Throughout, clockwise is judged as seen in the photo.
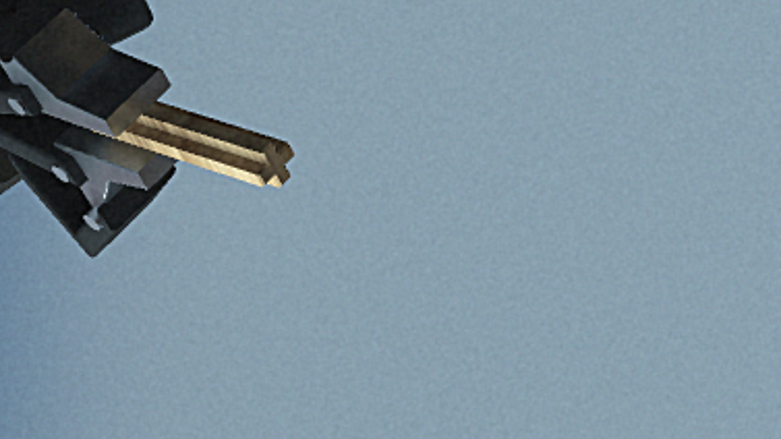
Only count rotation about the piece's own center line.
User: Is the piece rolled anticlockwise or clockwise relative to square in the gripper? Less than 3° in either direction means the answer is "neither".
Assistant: neither

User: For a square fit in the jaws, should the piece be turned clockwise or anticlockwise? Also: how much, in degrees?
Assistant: 0.1° clockwise
